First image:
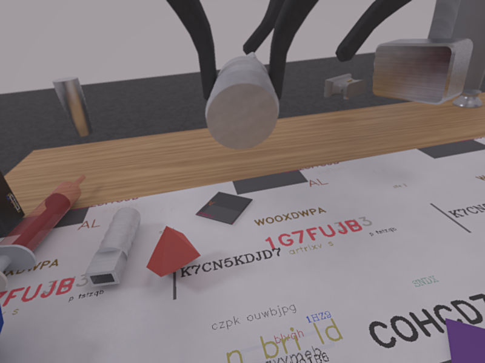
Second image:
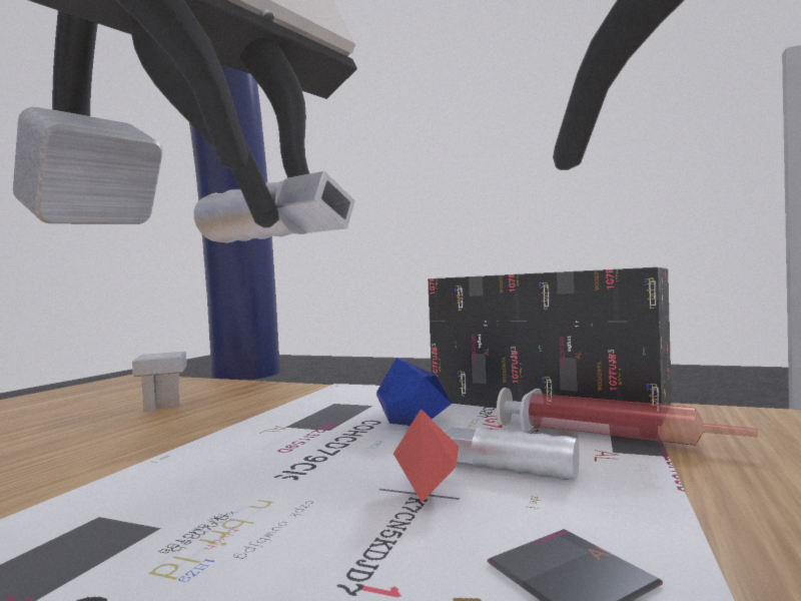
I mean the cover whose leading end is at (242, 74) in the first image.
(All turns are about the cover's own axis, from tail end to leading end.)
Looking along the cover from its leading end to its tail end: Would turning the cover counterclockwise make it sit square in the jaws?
yes

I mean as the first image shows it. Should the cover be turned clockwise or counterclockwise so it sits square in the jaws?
clockwise

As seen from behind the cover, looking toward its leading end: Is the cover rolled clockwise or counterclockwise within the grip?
counterclockwise

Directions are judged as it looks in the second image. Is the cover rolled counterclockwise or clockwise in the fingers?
clockwise
